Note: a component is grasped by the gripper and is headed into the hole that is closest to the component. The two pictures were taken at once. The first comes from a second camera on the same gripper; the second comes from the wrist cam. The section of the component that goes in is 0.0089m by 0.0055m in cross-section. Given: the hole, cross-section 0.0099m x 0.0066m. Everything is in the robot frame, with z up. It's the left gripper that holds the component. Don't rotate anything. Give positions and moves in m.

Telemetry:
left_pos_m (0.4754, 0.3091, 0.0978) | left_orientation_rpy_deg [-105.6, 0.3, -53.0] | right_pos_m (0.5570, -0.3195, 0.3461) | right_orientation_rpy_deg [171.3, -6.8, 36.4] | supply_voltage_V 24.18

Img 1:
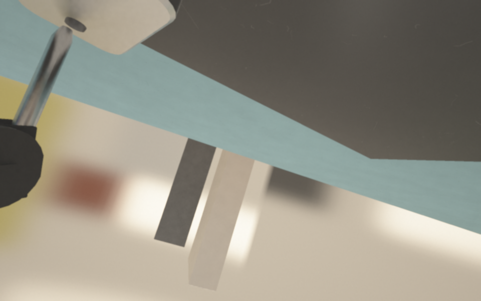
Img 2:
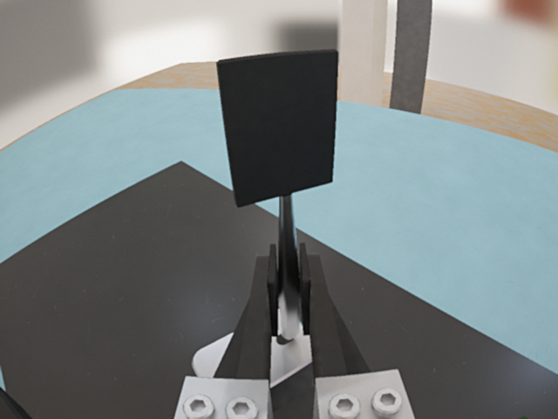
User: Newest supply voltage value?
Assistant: 24.18 V
